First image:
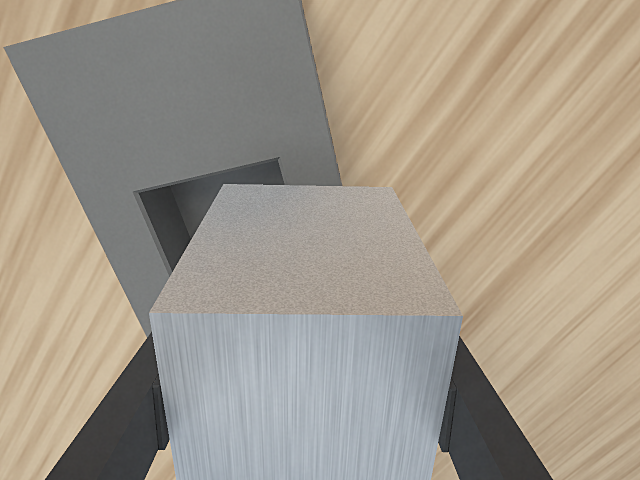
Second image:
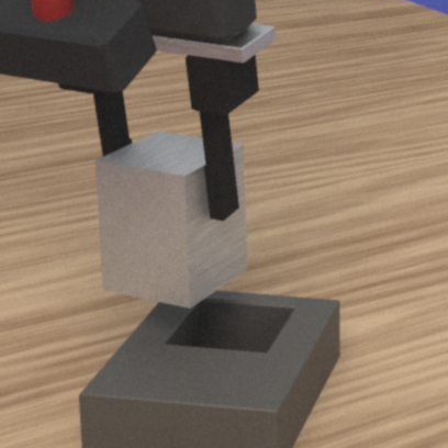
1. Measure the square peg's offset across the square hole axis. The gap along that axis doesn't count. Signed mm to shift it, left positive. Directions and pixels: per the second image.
-21 mm
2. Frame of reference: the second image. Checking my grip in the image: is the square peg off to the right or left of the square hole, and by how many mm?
Left, 21 mm
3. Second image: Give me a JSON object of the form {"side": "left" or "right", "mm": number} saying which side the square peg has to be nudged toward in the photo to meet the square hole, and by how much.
{"side": "right", "mm": 21}
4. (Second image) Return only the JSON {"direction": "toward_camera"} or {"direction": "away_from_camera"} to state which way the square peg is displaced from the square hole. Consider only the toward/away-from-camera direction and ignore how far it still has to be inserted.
{"direction": "away_from_camera"}
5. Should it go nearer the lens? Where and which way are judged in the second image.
Yes
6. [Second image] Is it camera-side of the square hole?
No.
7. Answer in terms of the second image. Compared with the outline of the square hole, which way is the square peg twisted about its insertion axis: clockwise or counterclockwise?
It's twisted clockwise.
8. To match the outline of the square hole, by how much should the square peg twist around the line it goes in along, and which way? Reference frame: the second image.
Anticlockwise, 15°.
